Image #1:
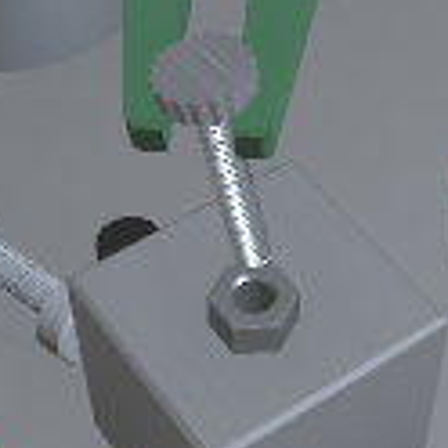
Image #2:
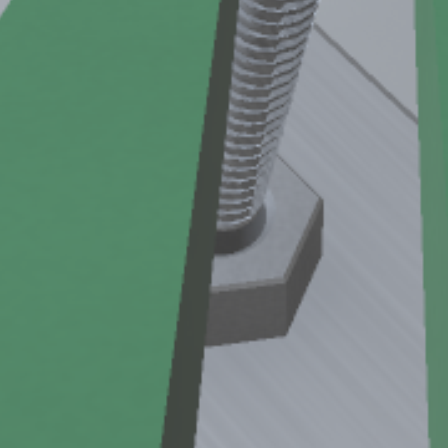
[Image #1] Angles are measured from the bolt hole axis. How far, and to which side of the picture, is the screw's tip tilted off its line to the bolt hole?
9.4° to the right
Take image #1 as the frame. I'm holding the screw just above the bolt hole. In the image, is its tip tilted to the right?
Yes
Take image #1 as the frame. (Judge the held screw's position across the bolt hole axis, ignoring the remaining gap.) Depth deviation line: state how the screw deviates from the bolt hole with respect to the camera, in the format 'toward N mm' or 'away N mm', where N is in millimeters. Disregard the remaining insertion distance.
away 4.2 mm
